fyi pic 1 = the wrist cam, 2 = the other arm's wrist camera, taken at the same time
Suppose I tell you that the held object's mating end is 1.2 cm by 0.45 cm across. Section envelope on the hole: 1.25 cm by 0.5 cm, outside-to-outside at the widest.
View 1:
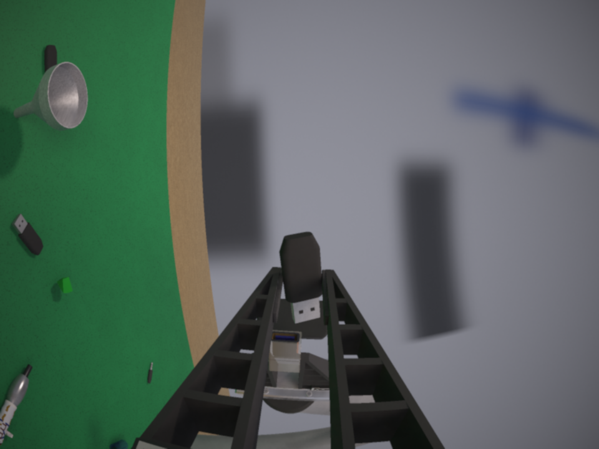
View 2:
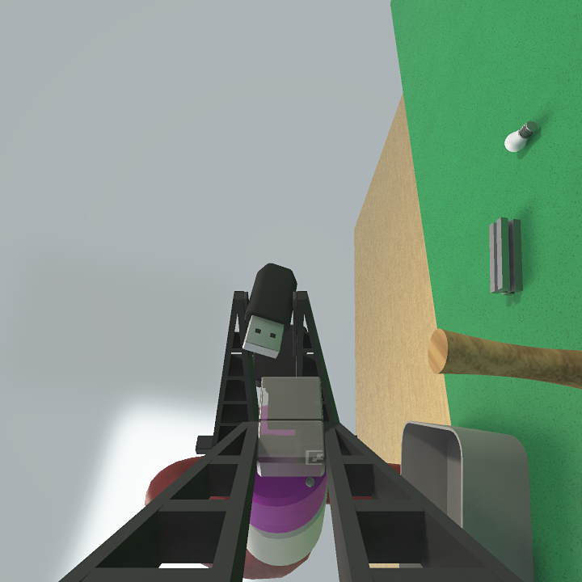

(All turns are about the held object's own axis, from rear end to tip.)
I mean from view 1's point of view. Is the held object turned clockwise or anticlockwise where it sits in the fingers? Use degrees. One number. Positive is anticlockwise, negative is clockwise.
18
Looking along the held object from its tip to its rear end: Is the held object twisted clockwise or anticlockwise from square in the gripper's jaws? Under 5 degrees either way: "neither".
clockwise
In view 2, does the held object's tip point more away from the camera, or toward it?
toward
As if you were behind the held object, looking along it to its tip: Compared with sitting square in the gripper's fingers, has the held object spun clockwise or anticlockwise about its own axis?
anticlockwise
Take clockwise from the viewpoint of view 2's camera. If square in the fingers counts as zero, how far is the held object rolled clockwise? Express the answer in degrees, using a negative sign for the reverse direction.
18
